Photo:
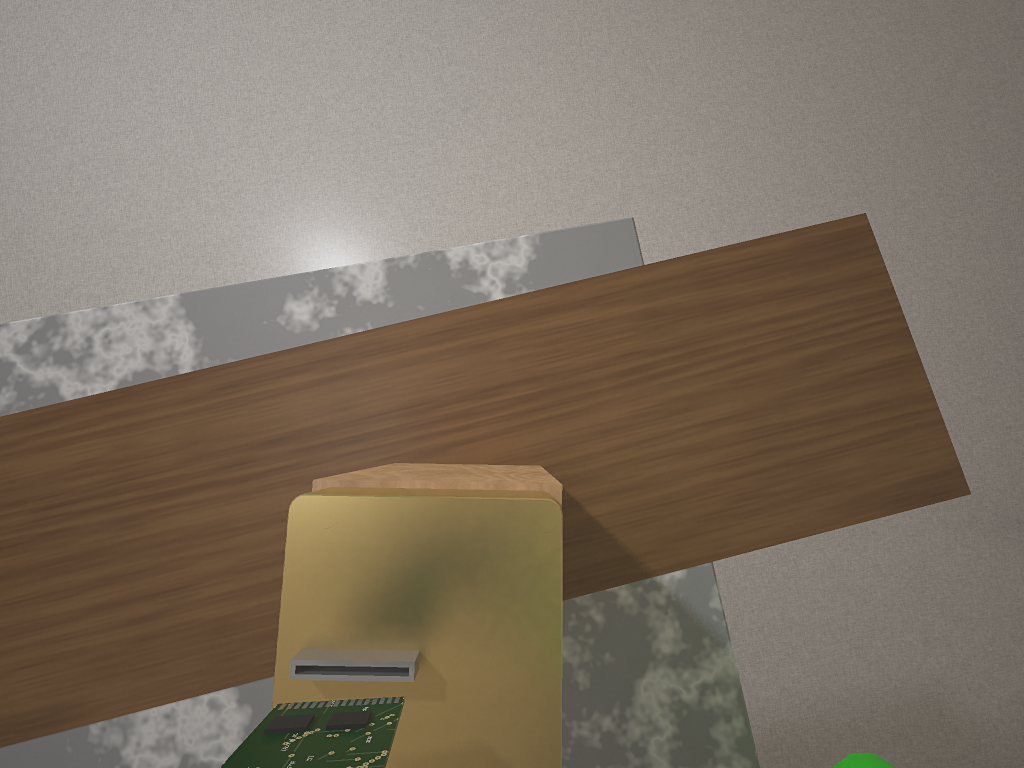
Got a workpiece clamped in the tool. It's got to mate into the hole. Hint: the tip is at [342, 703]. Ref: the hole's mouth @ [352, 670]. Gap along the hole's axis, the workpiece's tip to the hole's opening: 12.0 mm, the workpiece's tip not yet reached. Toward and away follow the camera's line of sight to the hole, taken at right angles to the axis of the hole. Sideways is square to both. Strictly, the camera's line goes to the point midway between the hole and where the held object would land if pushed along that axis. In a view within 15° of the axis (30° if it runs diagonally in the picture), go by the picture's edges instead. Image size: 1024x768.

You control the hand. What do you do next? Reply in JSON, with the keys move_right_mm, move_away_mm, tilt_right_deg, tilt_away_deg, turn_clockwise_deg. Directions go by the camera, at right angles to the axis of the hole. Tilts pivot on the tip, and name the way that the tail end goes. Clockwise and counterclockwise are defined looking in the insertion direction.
{"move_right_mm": -2.7, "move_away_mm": -0.9, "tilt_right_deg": -1, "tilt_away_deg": 10, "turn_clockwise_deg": 1}

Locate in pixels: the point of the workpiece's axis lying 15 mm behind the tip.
[325, 731]

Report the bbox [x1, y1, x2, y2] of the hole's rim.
[294, 665, 409, 676]

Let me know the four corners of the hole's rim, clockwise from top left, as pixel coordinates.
[295, 665], [409, 667], [408, 676], [294, 674]

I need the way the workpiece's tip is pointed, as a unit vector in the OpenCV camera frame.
[-0.11, 0.26, 0.96]

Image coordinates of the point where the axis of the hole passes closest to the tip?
[336, 694]
